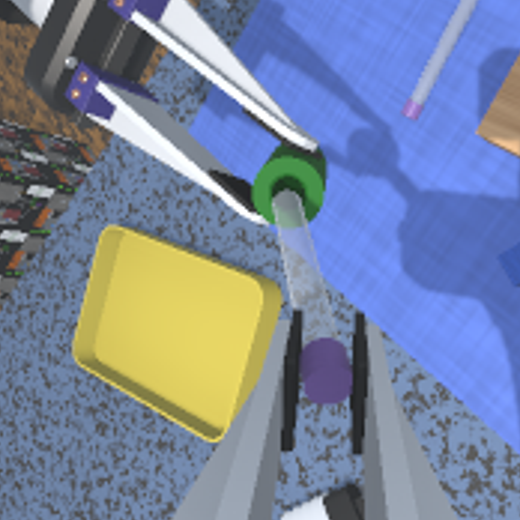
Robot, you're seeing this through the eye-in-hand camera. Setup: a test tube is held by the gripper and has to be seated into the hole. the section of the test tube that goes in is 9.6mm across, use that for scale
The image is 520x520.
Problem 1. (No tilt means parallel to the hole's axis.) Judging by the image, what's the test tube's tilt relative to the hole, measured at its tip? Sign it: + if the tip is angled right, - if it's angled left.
-10°

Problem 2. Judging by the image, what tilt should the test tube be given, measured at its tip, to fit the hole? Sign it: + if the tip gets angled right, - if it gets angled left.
10°

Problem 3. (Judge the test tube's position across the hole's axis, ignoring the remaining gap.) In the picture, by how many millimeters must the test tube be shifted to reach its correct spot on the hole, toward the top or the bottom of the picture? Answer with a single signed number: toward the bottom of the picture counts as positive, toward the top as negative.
-1.9 mm

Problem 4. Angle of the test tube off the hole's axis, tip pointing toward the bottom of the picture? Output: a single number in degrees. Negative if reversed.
-14

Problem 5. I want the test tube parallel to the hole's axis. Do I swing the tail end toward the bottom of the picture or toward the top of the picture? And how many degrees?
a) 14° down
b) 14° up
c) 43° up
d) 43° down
b

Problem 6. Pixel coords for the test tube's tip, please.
[286, 202]

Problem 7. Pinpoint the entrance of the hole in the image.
[288, 193]

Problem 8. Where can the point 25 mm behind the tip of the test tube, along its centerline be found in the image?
[294, 238]

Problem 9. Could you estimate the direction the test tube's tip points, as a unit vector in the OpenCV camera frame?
[-0.15, -0.53, 0.84]

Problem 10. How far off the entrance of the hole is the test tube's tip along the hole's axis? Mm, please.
Unclear when looking along the axis: probably 0 to 10 mm. A side view would help.

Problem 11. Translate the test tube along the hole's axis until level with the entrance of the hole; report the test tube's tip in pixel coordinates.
[287, 198]

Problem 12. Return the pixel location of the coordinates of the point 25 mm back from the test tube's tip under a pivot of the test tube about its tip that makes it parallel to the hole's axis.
[279, 219]
